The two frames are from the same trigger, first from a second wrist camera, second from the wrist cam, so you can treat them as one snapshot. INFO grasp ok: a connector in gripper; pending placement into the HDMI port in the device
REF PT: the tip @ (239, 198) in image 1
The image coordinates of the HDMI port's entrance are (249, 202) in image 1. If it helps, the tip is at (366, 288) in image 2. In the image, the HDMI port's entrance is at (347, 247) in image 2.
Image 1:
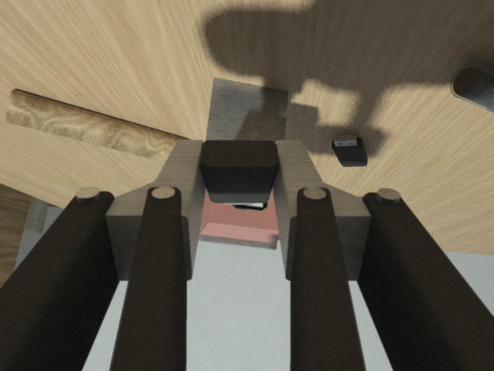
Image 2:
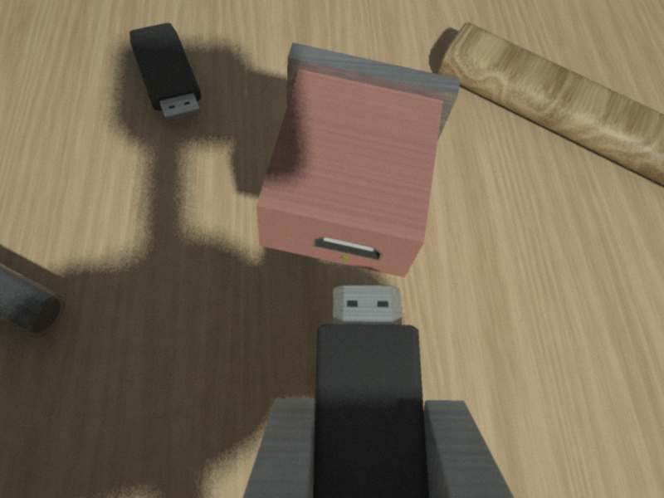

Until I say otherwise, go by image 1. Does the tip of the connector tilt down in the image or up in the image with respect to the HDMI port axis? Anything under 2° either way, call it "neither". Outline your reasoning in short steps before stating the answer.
Tip at (239, 198)
30 mm back along its center line: (239, 175)
If it were straight, that would be at (258, 177)
The difference has a component of 1.4 px up in the image
At about 3.34 px/mm, that's 1.4 / 3.34 = 0.4 mm
Its tail end leans asin(0.4 / 30) = 1° that way, so its tip points down in the image
So: neither
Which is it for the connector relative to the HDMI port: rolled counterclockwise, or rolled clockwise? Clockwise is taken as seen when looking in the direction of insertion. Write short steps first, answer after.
Across its tip, its midline runs from (220, 198) to (258, 198)
Matched to the HDMI port, that would run from (220, 196) to (258, 200)
So it's rolled about 5° counterclockwise
So: counterclockwise
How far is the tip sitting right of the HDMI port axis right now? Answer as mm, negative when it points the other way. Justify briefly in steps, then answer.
Tip at (239, 198), HDMI port at (249, 202)
Gap along the axis ≈ 9.0 mm
Pushed straight in, it lands at (235, 203)
Its miss has a component of 14.3 px left
Scale that way ≈ 2.54 px/mm
Offset = 14.3 / 2.54 = 5.6 mm
So: -5.6
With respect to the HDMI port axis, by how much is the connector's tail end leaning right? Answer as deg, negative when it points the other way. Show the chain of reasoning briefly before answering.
Tip at (239, 198)
30 mm back along its center line: (239, 175)
If it were straight, that would be at (258, 177)
The difference has a component of 18.5 px left
At about 3.38 px/mm, that's 18.5 / 3.38 = 5.5 mm
Its tail end leans asin(5.5 / 30) = 11° that way, so its tip points right
So: -11
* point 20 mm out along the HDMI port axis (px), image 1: (261, 191)
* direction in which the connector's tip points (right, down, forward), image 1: [-0.02, 0.25, 0.97]
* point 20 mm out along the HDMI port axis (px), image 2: (330, 333)
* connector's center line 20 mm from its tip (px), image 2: (368, 384)
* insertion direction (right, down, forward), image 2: [0.19, -0.87, 0.45]
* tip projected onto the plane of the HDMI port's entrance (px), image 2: (373, 251)
